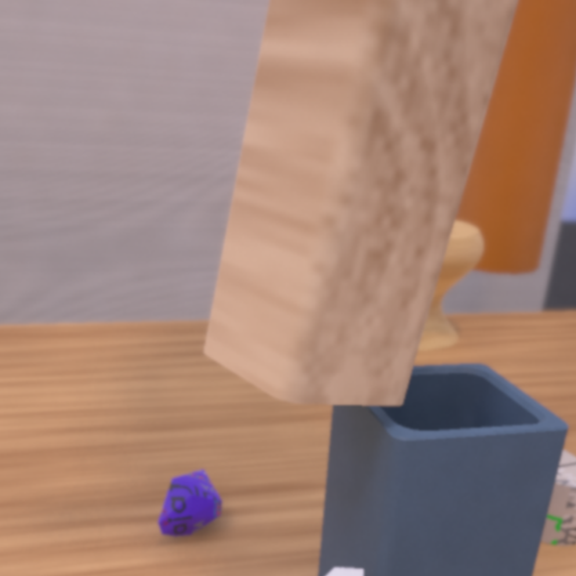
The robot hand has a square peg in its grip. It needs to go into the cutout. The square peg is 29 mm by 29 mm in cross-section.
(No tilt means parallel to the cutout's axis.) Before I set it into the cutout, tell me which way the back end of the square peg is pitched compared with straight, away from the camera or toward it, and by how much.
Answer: Away from the camera by 8°
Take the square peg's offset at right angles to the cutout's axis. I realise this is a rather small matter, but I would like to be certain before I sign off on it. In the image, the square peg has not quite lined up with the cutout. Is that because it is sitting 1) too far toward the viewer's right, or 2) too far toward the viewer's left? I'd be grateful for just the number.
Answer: 2
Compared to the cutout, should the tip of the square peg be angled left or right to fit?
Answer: Right.
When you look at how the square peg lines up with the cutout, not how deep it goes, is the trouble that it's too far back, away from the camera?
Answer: No
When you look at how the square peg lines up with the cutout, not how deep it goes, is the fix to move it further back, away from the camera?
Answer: Yes
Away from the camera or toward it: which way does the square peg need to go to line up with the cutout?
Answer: away
